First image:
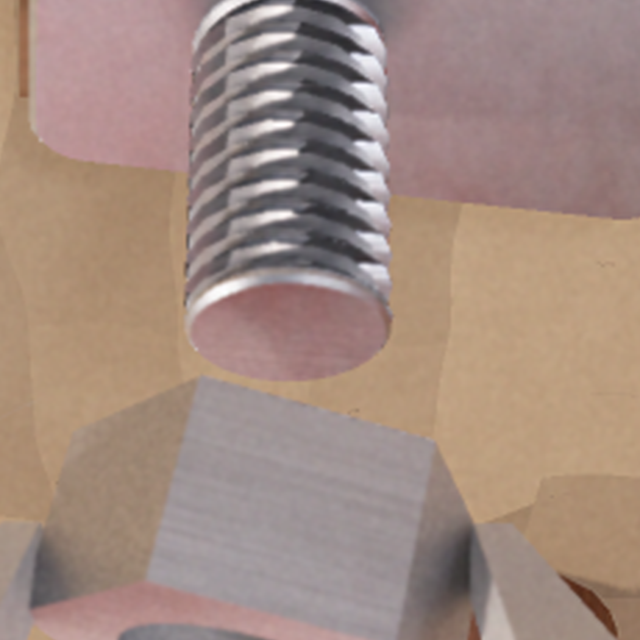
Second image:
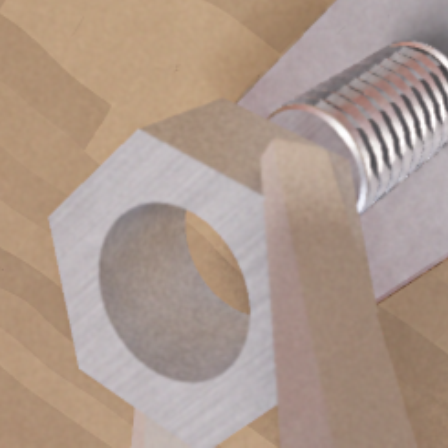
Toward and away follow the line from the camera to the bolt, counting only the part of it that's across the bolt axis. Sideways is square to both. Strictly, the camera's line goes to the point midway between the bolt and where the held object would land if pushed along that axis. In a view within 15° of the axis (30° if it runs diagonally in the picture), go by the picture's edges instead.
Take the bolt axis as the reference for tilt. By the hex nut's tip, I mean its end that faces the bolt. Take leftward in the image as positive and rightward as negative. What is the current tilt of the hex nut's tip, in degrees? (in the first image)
-12°
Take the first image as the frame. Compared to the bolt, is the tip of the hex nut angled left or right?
Right.
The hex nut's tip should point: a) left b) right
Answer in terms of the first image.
a
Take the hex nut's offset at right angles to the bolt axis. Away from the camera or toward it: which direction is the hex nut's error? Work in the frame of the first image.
Toward the camera.
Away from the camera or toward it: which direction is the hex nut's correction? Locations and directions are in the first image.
Away from the camera.
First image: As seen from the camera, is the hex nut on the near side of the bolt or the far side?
near
